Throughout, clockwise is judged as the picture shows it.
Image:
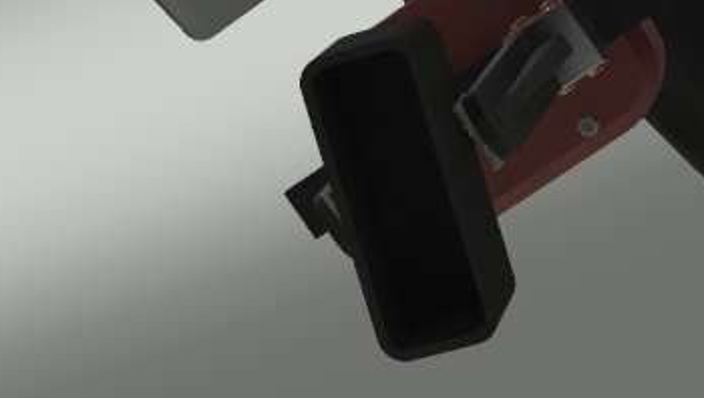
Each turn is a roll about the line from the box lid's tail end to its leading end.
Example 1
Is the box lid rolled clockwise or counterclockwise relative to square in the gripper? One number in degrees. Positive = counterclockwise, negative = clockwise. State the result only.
-18.4
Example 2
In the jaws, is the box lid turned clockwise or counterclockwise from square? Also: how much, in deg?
clockwise, 18.4°
